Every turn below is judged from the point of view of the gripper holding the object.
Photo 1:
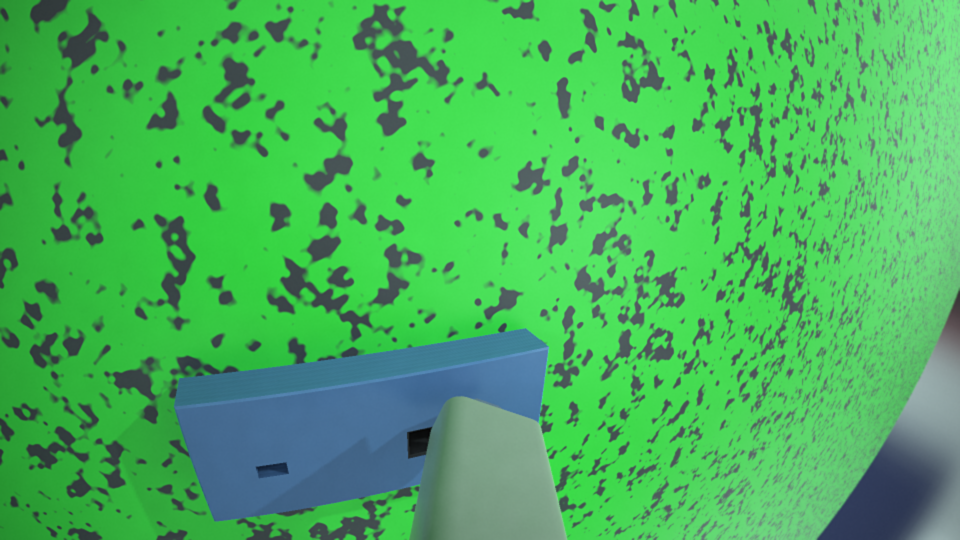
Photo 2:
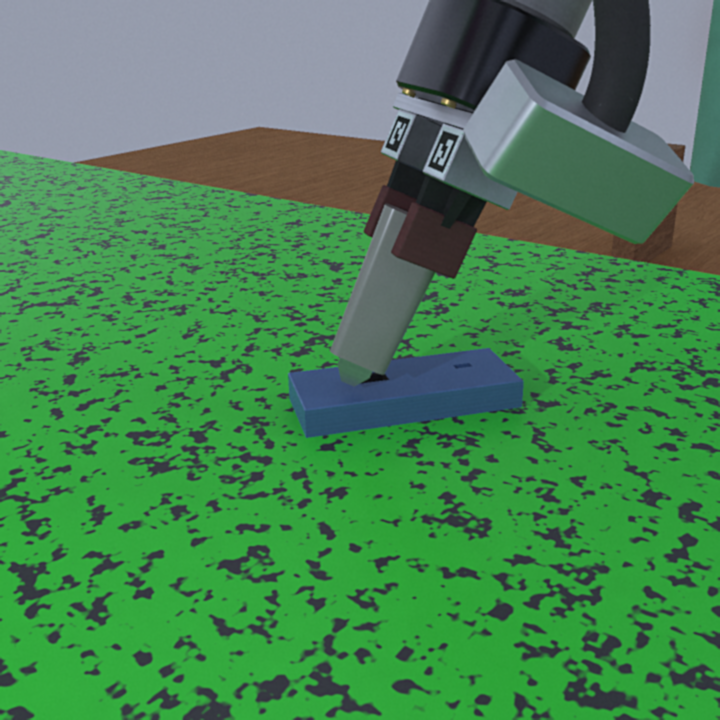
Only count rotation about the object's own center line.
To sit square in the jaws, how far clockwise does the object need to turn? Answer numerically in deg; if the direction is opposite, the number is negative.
-23.5
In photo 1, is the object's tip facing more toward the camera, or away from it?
Away
